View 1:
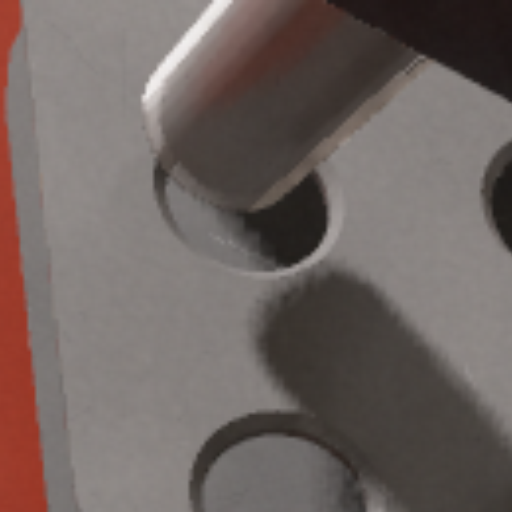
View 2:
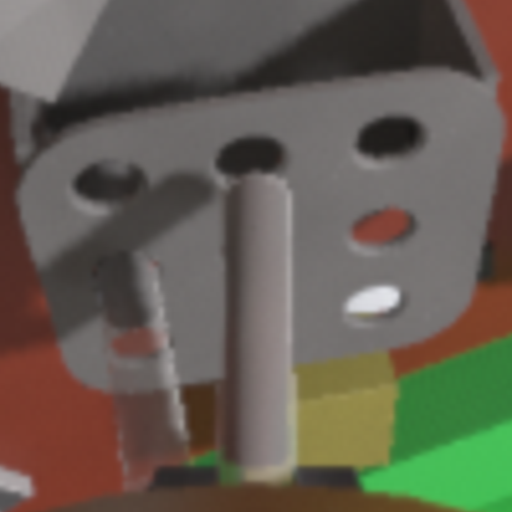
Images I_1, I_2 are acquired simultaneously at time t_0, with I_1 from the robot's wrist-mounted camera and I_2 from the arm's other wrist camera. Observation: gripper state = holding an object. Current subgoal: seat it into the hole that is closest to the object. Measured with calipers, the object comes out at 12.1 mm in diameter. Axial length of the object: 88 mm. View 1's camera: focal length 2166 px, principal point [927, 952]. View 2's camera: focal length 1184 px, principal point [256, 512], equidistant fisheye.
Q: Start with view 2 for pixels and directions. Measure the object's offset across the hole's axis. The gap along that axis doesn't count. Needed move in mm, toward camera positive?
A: -3 mm

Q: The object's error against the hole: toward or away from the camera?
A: Toward

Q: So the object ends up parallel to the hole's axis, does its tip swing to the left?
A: Yes

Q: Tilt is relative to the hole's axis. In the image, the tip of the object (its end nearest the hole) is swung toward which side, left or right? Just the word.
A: right

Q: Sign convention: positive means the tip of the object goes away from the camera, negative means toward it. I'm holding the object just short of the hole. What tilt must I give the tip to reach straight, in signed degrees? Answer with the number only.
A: 11
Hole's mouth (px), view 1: [250, 192]
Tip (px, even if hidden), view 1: [220, 134]
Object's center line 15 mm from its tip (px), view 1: [290, 62]
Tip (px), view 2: [255, 188]
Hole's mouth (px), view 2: [249, 163]
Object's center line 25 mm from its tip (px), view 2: [255, 319]
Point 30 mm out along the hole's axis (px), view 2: [283, 292]
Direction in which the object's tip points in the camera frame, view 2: [0.00, -0.97, 0.24]
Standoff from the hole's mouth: 9 mm
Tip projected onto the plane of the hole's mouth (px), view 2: [246, 152]
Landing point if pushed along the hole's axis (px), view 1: [211, 196]
